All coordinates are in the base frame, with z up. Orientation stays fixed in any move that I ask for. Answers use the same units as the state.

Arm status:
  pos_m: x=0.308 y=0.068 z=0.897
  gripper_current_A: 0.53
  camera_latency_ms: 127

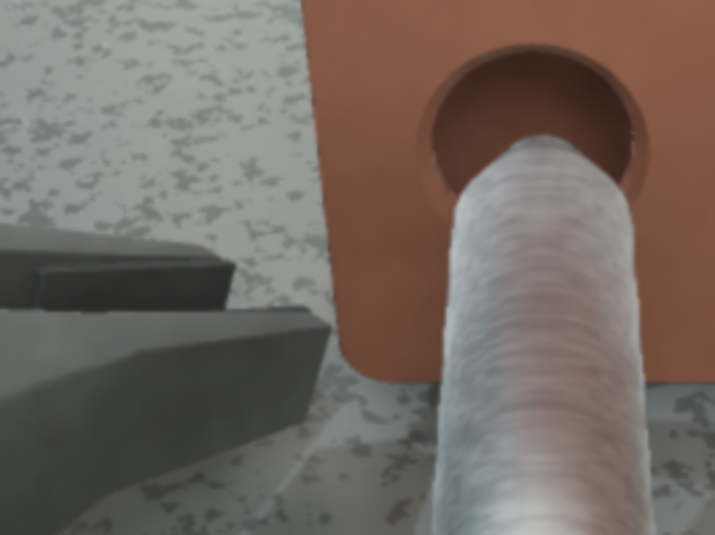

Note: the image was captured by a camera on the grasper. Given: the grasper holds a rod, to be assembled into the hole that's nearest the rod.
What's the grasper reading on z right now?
0.897
